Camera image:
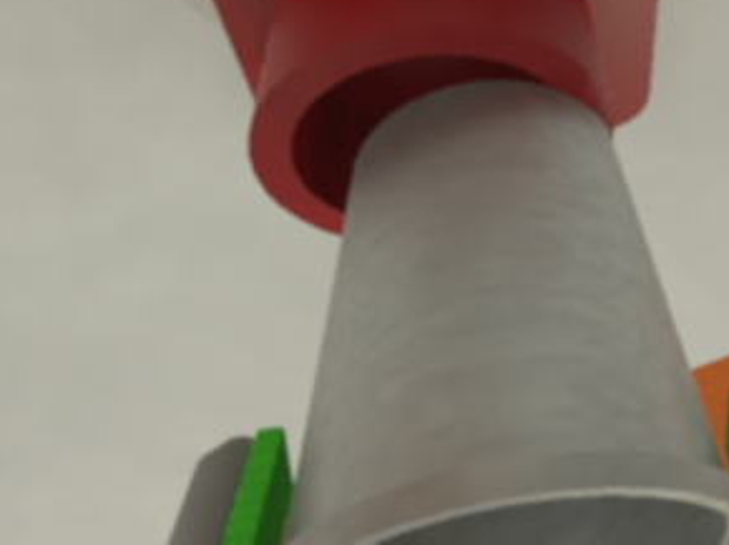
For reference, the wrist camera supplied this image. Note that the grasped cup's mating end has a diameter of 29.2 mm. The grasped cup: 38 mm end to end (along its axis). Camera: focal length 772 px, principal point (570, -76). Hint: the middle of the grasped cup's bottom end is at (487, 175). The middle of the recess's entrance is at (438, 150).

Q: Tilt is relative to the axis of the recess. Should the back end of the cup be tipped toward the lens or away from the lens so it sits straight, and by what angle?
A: Away from the lens, 5°
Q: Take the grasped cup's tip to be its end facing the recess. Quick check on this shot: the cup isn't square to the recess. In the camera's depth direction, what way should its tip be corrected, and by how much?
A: Toward the camera, 5°
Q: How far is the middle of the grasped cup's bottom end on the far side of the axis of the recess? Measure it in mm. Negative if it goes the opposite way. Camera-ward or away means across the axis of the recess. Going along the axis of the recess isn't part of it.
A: +3
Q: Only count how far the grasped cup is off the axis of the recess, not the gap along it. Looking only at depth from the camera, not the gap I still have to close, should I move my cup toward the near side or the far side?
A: Toward the near side.
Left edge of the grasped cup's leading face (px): (354, 186)
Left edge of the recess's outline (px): (291, 162)
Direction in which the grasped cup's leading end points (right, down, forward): [-0.15, -0.55, 0.82]
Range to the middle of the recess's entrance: 9.0 cm
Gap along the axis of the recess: 1 mm
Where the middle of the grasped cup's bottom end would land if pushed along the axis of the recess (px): (487, 163)
